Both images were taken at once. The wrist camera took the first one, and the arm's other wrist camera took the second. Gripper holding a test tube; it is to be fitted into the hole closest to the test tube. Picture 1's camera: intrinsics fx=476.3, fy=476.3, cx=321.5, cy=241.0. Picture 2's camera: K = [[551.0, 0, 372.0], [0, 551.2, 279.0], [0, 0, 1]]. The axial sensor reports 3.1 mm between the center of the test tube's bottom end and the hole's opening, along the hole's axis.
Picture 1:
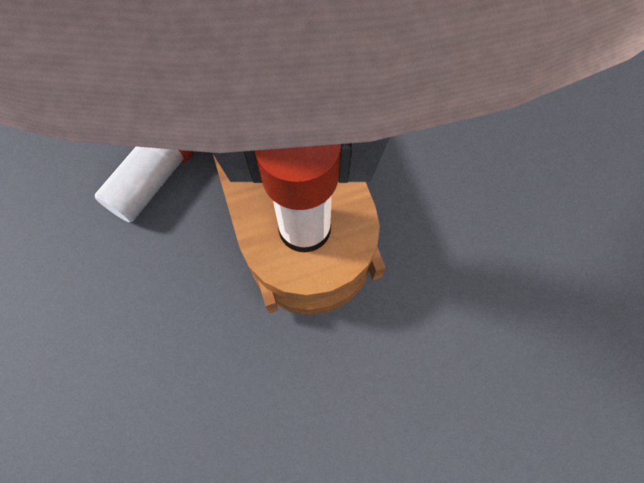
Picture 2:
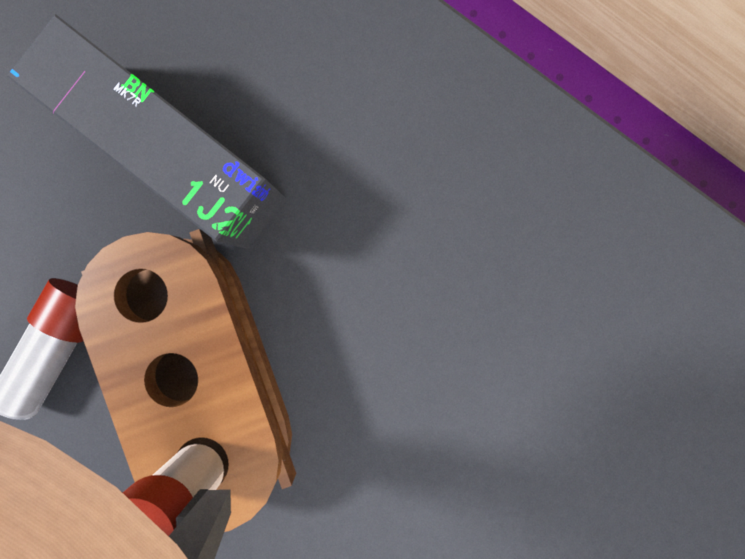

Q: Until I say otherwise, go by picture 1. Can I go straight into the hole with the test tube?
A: Yes. It's lined up and straight, so push it straight in.
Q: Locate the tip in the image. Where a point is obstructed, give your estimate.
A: (304, 224)
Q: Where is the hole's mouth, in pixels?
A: (304, 227)
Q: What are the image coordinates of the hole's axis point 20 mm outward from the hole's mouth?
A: (301, 196)
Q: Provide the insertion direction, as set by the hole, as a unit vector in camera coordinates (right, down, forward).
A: [0.00, 0.35, 0.94]
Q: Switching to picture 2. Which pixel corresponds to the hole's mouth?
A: (201, 464)
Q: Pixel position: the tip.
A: (198, 469)
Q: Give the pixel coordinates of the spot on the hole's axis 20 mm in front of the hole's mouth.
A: (175, 492)
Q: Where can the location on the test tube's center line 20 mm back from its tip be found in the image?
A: (171, 498)
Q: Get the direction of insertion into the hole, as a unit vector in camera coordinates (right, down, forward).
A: [0.00, 0.00, 1.00]
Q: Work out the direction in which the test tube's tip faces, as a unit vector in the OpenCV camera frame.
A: [0.00, 0.00, 1.00]
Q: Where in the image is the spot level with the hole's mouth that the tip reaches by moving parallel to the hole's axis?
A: (201, 465)
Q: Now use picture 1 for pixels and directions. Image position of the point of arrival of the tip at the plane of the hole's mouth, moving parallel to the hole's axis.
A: (305, 228)
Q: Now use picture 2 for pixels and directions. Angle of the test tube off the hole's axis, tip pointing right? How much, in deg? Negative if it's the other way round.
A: 0
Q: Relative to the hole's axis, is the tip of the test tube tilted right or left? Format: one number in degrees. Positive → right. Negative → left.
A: 0
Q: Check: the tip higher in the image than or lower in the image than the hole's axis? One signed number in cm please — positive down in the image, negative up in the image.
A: 0.03
